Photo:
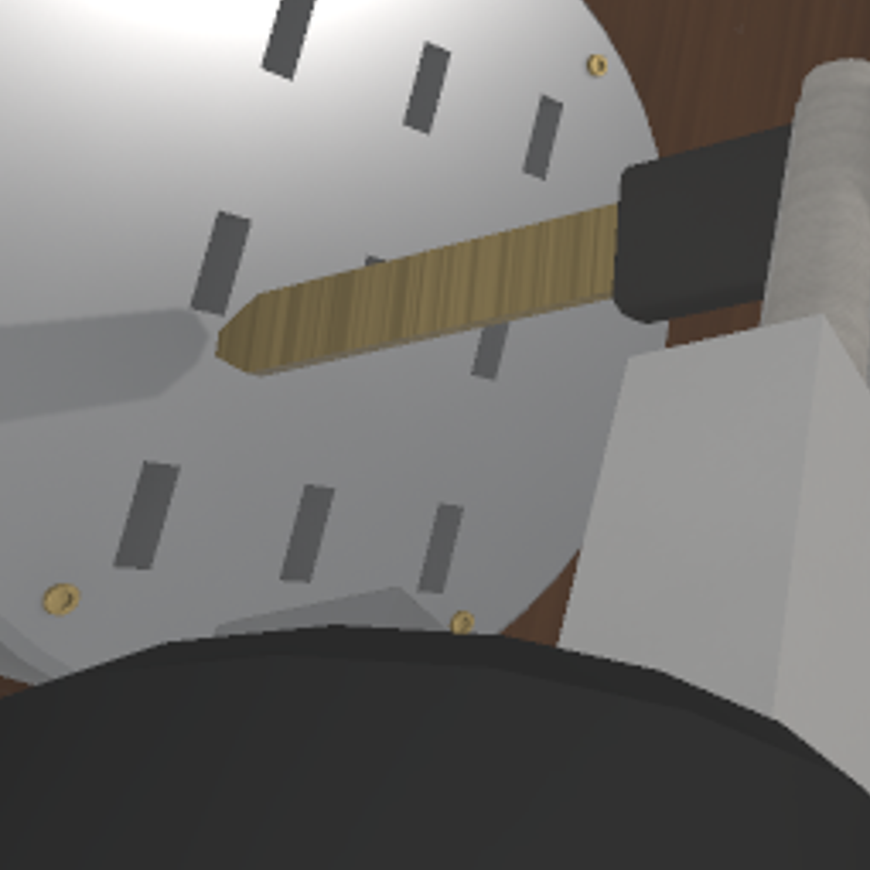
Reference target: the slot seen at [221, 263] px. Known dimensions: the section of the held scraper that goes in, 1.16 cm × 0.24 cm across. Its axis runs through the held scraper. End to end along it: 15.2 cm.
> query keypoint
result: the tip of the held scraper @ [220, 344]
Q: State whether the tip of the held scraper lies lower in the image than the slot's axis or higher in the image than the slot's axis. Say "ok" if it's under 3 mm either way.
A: lower
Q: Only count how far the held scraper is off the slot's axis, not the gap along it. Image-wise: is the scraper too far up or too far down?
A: Too far down
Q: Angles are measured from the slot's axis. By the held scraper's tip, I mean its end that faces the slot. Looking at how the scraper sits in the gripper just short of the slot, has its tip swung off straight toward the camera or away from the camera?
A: Its tip has swung 2.6° toward the camera.
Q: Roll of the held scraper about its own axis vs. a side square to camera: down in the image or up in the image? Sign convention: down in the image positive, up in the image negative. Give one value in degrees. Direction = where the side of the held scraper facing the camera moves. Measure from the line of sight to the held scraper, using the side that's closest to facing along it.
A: -25.9
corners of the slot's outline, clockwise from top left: [218, 210], [252, 220], [224, 316], [189, 308]
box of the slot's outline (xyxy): [189, 210, 252, 316]
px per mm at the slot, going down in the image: 7.0
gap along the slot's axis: 2.4 mm
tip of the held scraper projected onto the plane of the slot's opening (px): [210, 343]
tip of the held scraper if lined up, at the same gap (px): [231, 264]
